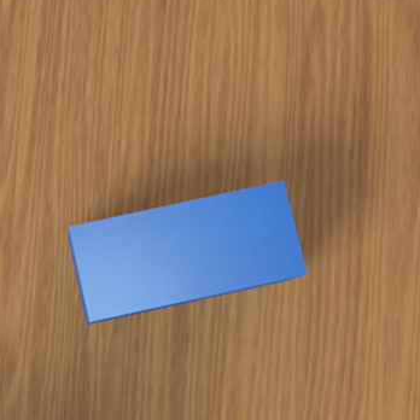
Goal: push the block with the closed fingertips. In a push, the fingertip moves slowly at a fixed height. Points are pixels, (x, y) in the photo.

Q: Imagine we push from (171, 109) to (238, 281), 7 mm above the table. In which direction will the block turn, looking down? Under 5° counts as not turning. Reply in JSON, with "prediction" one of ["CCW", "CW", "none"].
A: {"prediction": "CW"}
